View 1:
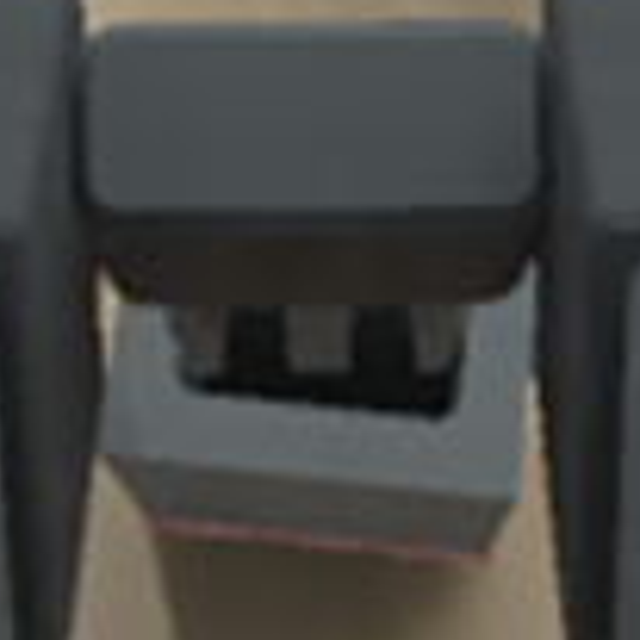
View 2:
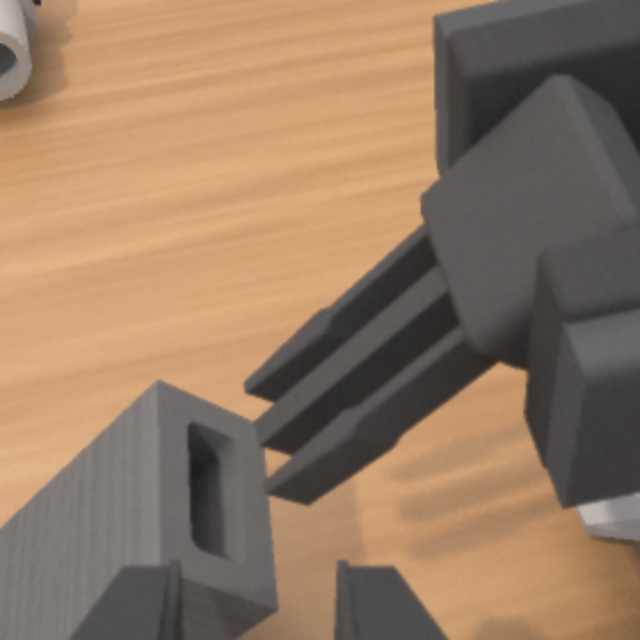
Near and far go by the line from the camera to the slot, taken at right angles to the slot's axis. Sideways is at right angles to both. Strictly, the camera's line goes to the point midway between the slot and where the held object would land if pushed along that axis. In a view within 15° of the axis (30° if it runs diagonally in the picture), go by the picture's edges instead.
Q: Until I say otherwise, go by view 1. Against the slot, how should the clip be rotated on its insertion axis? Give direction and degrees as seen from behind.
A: Clockwise 7.1°
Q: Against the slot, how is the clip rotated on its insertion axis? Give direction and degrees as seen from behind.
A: Anticlockwise 7.1°
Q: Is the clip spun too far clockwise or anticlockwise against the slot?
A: anticlockwise
